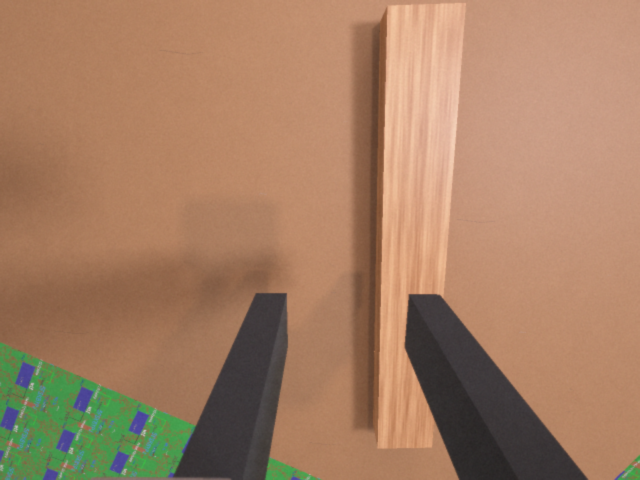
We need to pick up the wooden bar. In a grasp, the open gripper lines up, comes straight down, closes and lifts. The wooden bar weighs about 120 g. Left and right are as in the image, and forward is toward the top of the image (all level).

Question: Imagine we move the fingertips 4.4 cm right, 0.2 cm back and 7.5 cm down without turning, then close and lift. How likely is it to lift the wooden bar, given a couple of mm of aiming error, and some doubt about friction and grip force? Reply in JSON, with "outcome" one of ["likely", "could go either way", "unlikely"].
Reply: {"outcome": "likely"}

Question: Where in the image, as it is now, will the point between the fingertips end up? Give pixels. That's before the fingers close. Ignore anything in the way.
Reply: [411, 260]

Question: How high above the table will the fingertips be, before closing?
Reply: 1.4 cm

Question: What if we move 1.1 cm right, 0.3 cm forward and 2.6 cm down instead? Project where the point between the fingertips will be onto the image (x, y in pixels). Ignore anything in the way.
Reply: [367, 285]

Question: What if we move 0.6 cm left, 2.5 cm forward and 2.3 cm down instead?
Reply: [329, 239]

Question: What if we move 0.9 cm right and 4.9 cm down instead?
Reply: [357, 272]
